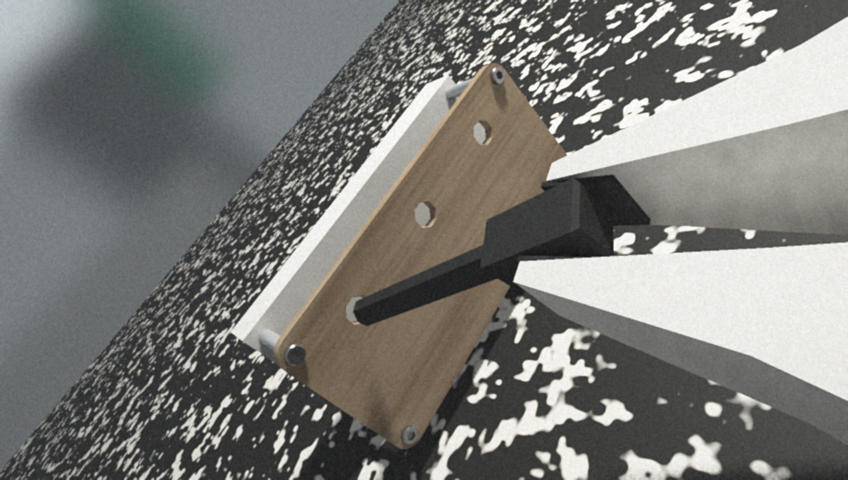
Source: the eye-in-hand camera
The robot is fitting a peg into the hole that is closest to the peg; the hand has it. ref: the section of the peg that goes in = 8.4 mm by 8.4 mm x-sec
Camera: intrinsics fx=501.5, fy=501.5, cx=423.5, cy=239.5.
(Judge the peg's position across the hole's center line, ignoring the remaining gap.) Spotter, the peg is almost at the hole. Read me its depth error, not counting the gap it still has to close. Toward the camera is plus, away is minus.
+1 mm

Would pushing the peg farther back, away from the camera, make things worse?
No

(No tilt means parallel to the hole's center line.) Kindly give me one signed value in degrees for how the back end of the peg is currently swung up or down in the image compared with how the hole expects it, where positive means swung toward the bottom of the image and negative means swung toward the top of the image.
-21°
